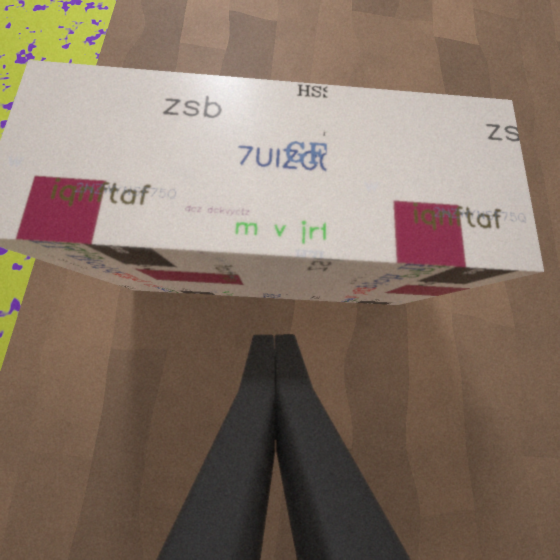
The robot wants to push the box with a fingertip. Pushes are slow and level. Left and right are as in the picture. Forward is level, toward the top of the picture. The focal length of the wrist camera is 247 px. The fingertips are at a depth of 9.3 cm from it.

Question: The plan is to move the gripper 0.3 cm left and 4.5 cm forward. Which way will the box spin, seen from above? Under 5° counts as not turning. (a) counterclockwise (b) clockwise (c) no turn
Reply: c
